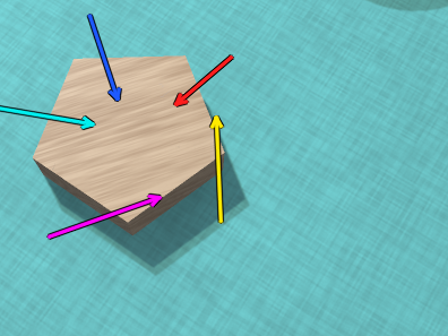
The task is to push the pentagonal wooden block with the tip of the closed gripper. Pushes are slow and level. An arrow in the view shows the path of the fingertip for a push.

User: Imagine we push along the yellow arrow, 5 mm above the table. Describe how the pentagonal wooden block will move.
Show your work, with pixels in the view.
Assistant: The push goes from [220, 221] to [216, 117].
In the view, it goes mostly up.
The center of mass is at [131, 136]. Projected to the push's height, it's at [132, 141].
The push's line passes right of the center of mass.
Pushing up, right of the center of mass, turns it counterclockwise.
Answer: It slides, and turns counterclockwise by about 30° (seen from above).
